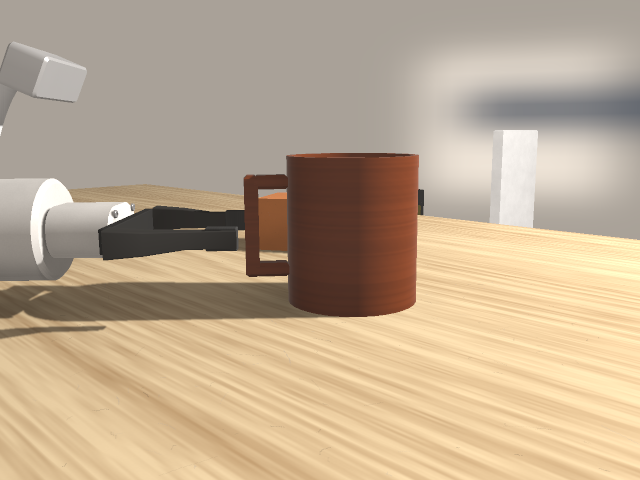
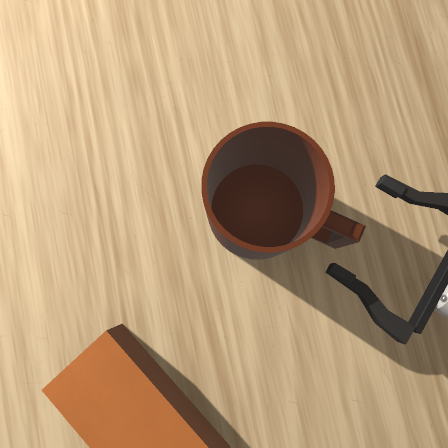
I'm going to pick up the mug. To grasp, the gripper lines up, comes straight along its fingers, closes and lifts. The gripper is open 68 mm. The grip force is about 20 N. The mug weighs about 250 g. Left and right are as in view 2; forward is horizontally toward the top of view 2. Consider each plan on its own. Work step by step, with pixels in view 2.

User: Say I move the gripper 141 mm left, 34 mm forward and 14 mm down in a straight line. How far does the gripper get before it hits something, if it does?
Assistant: Path of the gripper's tip: (355, 223) to (168, 183)
Height above the table: 51 mm to 37 mm
After 36 mm, a finger hits the mug at (284, 251).
Answer: About 36 mm

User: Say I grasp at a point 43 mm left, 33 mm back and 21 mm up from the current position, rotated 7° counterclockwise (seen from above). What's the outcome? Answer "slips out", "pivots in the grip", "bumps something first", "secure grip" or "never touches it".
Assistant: Open fingertips: (283, 313) and (322, 222)
Their height above the table: 73 mm
Way in: a finger hits the mug at (358, 229).
Answer: bumps something first

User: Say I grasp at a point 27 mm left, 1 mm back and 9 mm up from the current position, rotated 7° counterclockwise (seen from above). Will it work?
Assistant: Open fingertips: (302, 266) and (339, 180)
Their height above the table: 61 mm
Way in: clear.
The fingers overlap it by 25 mm from their tips.
Width at the pads: 11 mm
Once gripped, the pads press on it head-on.
Weight: about 250 g
Center of mass: (267, 204)
The pads can hold that.
Answer: Yes.

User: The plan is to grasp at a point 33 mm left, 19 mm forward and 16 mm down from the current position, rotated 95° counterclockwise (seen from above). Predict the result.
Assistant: Open fingertips: (266, 182) and (344, 221)
Their height above the table: 35 mm
Way in: a finger hits the mug at (280, 152).
Answer: A finger hits the mug on the way in.
